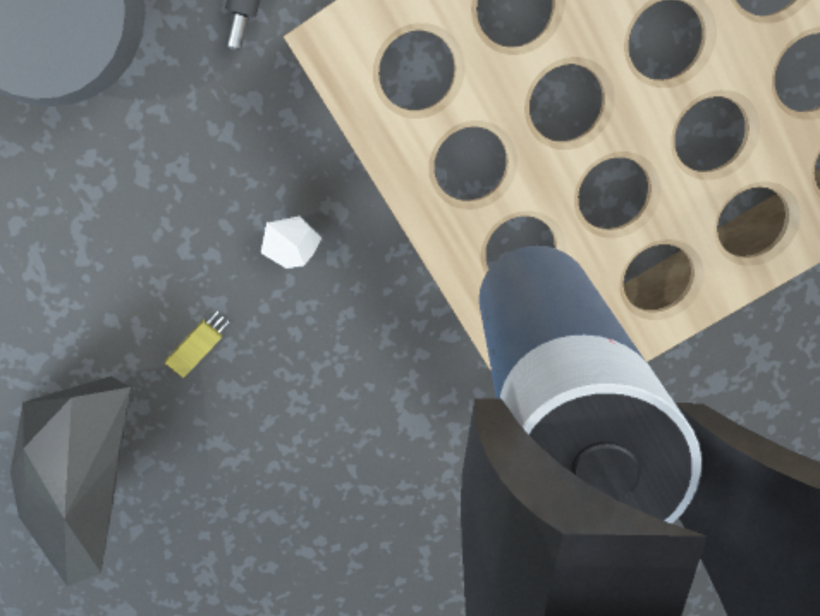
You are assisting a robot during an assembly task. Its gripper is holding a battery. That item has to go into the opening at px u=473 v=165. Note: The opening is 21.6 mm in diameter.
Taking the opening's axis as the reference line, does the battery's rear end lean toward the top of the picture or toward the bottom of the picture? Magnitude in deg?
Up, 2°

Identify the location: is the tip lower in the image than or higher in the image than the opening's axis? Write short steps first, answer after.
Tip at (534,297), opening at (473,165)
Gap along the axis ≈ 83.5 mm
Pushed straight in, it lands at (437,206)
Its miss has a component of 40.7 px toward the bottom of the picture
Scale that way ≈ 3.46 px/mm
Offset = 40.7 / 3.46 = 11.8 mm
=> Lower

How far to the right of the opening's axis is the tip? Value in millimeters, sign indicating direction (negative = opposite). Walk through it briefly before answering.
Tip at (534,297), opening at (473,165)
Gap along the axis ≈ 83.5 mm
Pushed straight in, it lands at (437,206)
Its miss has a component of 32.1 px left
Scale that way ≈ 3.45 px/mm
Offset = 32.1 / 3.45 = 9.3 mm
=> -9.3

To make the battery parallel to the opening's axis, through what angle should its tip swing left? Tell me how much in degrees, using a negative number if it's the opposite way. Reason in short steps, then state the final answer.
Tip at (534,297)
50 mm back along its center line: (576,400)
If it were straight, that would be at (654,412)
The difference has a component of 76.6 px left
At about 7.14 px/mm, that's 76.6 / 7.14 = 10.7 mm
Its rear end leans asin(10.7 / 50) = 12° that way, so its tip points right
=> 12
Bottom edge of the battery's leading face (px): (528,348)
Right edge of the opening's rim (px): (510,165)
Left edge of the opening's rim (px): (435,166)
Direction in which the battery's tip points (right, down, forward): [0.18, -0.29, 0.94]
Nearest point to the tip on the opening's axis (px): (588,238)
